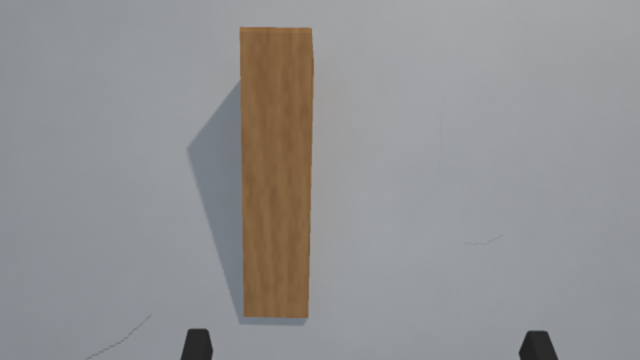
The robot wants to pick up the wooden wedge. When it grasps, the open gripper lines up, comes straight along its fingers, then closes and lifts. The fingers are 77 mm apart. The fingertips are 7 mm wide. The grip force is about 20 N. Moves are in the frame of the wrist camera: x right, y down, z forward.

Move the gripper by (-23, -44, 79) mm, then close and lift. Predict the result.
It's held firmly, and lifts cleanly.
